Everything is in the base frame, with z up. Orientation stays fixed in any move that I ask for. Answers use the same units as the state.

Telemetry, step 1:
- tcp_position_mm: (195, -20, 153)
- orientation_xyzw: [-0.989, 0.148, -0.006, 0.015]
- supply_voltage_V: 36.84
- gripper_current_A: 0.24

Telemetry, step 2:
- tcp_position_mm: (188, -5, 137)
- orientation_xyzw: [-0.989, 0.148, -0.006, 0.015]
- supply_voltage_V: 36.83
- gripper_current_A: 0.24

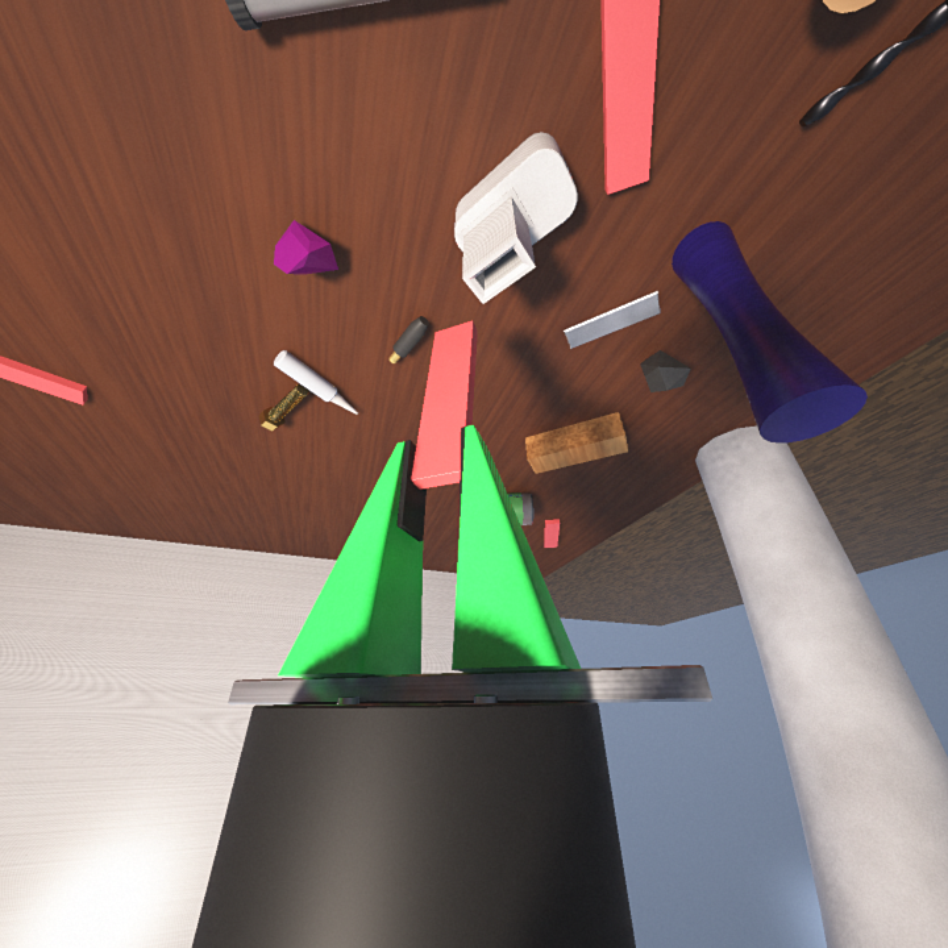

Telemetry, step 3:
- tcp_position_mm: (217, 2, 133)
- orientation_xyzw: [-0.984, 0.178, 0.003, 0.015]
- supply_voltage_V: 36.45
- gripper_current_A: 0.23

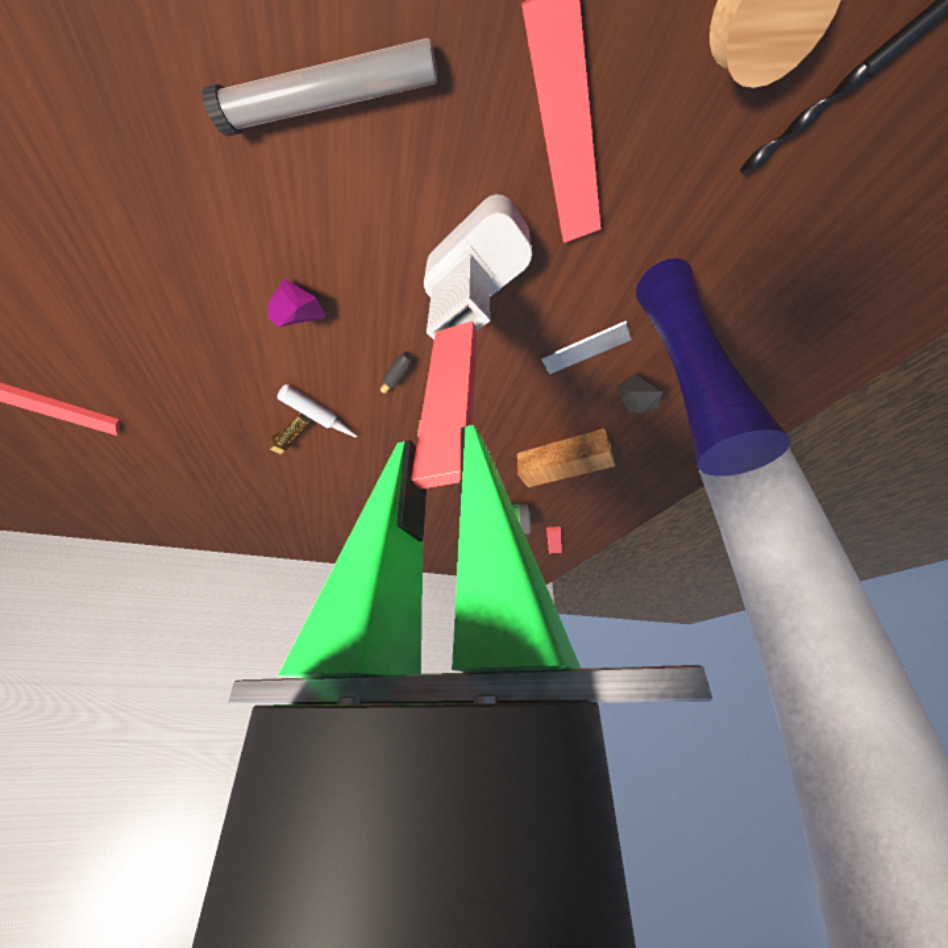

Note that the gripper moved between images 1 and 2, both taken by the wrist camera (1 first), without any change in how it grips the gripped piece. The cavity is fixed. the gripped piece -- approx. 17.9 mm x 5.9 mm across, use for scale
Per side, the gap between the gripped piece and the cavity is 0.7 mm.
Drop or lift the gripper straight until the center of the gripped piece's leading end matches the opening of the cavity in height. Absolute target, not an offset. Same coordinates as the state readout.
(217, 2, 129)
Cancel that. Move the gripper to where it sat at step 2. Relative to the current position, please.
(-29, -7, 4)
